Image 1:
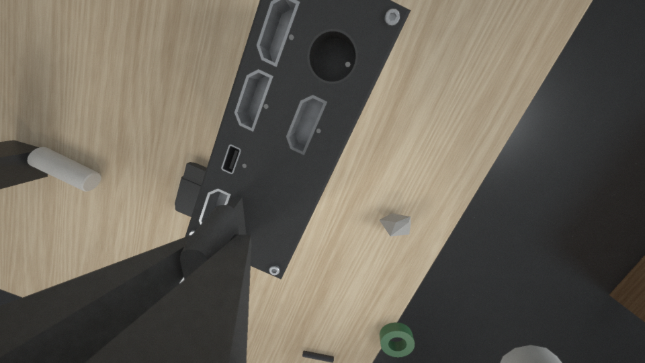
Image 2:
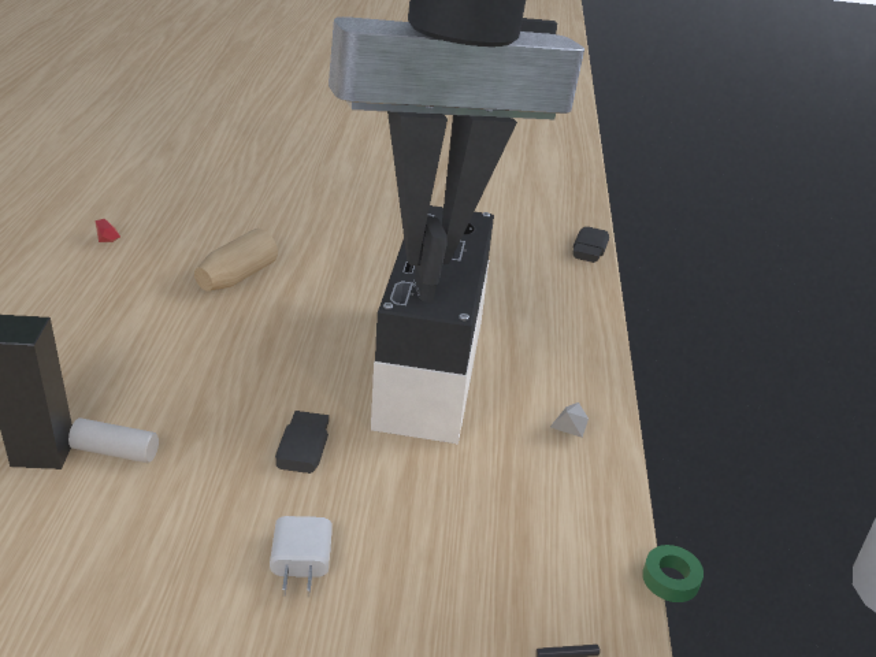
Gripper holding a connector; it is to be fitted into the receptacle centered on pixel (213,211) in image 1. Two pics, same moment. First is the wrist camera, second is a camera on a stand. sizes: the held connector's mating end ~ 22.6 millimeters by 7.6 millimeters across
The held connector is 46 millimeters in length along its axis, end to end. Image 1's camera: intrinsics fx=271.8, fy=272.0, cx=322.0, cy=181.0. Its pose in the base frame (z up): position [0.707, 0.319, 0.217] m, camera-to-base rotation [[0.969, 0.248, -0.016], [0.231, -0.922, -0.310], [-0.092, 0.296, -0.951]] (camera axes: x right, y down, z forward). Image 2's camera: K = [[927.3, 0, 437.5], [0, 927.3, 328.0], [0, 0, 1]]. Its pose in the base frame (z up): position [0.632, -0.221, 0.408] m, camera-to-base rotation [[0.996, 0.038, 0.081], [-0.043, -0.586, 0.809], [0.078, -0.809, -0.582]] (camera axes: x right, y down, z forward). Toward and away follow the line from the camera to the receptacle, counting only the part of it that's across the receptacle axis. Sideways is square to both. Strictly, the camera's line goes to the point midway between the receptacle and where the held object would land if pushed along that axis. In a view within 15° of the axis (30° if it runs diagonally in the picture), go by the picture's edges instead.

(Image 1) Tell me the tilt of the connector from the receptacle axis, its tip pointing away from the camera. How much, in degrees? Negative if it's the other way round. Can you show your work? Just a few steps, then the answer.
If it were straight, the connector would be seen about 33° from end-on
It's seen about 32° from end-on
Its rear end leans 33 - 32 = 1° nearer to the camera, so its tip points further from the camera
So: 1

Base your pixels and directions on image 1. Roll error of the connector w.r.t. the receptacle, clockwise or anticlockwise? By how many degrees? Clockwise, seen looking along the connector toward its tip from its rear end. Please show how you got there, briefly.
Across its tip, its midline runs from (229, 217) to (244, 217)
Matched to the receptacle, that would run from (229, 214) to (244, 220)
So it's rolled about 24° anticlockwise
So: 24° anticlockwise

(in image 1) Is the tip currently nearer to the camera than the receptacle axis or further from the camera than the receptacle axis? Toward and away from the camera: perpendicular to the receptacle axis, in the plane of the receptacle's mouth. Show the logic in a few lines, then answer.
Image 1: tip at (237, 217), receptacle at (213, 211)
Image 2: tip at (422, 291), receptacle at (401, 292)
Let g be the gap along the axis, d the offset away from image 1's camera, and s the offset downward in image 1
s ≈ 10.4 mm
In image 1 it looks -6.1 mm out along the axis: 0.58 g + 0.81 d - 0.05 s = -6.1
In image 2 it looks 1.5 mm out along the axis: 0.83 g - 0.48 d - 0.28 s = 1.5
Solving: g = 0.9 mm, d = -7.6 mm
So: Nearer
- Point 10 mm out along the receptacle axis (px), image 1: (203, 219)
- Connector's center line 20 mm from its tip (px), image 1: (223, 238)
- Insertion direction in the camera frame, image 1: [0.09, -0.30, 0.95]
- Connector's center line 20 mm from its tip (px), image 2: (427, 264)
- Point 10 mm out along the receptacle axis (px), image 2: (402, 278)
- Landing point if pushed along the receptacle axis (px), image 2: (422, 293)
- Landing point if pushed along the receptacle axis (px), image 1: (237, 216)

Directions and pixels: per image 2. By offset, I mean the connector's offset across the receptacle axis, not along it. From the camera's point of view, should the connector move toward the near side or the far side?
Toward the near side.

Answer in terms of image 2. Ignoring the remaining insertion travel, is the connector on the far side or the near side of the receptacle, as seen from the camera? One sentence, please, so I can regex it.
It is on the far side.
